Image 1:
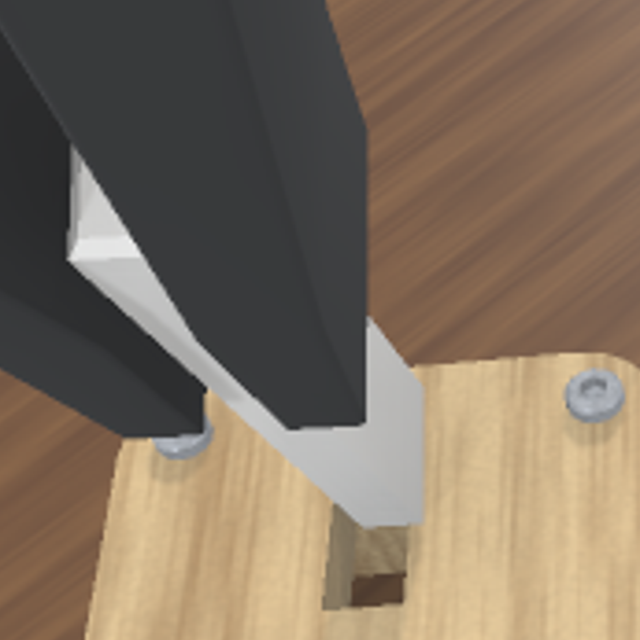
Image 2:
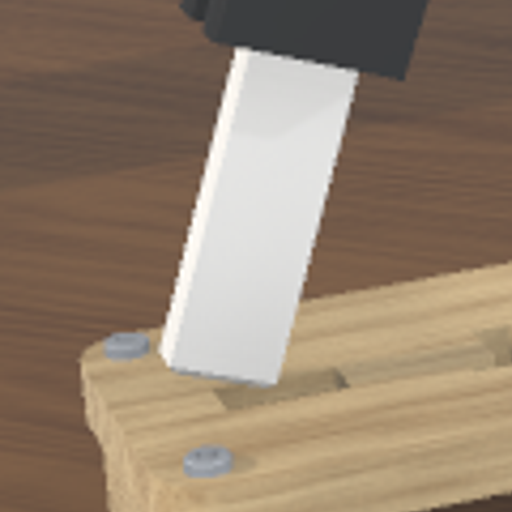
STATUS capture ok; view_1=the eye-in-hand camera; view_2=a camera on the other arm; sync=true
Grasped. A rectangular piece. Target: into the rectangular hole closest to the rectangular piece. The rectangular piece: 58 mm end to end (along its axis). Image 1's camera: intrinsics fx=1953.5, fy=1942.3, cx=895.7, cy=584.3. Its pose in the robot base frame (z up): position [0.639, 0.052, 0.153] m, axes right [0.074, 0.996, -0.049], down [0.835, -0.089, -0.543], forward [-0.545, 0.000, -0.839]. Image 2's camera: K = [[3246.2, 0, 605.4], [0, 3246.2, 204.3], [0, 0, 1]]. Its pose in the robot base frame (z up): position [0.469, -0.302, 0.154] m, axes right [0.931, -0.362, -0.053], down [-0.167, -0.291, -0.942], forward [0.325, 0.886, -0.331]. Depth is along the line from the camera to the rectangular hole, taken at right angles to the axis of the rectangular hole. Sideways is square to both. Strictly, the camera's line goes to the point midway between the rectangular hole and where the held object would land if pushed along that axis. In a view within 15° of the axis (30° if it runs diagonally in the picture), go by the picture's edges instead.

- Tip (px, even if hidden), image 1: (395, 459)
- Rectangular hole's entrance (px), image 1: (368, 538)
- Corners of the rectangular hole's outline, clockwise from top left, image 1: (335, 475), (414, 468), (404, 604), (321, 611)
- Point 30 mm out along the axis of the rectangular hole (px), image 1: (248, 293)
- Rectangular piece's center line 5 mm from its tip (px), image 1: (379, 441)
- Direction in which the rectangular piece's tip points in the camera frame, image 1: [0.01, 0.23, 0.97]
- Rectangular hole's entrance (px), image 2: (281, 388)
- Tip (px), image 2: (215, 375)
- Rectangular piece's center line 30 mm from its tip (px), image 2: (285, 105)
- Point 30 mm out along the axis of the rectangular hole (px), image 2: (256, 119)
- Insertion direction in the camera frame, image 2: [0.05, 0.94, 0.33]
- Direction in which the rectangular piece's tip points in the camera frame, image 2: [-0.26, 0.94, 0.19]
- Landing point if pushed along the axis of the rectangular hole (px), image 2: (217, 392)
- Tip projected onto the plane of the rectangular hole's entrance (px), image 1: (401, 472)
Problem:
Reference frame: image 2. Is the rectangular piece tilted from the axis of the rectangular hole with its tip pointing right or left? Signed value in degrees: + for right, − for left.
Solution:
-19
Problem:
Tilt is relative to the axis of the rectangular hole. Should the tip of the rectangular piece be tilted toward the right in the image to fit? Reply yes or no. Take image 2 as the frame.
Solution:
yes
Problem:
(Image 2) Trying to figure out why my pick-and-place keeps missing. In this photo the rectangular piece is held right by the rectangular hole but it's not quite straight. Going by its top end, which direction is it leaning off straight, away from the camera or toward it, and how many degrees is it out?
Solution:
Away from the camera, 5°
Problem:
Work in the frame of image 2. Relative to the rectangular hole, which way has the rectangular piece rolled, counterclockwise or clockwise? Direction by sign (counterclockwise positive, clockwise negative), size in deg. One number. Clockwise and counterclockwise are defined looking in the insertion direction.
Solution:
-2
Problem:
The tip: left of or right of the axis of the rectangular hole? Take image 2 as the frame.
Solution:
Left
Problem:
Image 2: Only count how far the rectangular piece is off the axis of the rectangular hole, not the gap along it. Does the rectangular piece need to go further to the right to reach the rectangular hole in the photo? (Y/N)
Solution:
Y
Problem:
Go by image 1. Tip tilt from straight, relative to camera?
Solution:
19° away from the camera.
